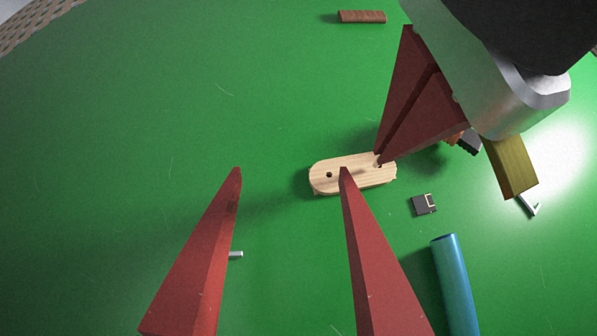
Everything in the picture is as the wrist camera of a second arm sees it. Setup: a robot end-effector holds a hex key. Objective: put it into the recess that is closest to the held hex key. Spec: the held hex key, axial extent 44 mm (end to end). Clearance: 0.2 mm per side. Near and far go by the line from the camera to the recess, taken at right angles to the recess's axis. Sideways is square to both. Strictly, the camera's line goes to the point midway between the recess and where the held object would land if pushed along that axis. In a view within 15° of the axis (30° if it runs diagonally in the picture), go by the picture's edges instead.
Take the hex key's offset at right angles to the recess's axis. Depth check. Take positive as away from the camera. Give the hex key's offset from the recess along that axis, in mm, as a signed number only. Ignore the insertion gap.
-4.5
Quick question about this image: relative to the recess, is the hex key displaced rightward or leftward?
It's displaced leftward.
